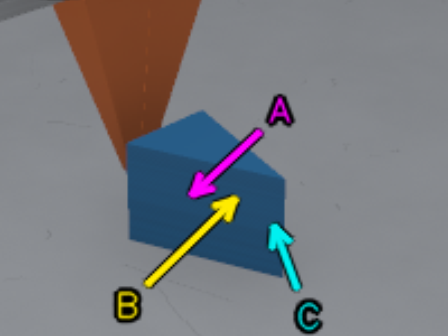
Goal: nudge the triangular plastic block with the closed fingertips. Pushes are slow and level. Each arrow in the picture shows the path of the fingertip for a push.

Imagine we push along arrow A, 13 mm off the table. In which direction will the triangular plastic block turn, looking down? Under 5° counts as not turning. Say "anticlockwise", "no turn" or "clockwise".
anticlockwise
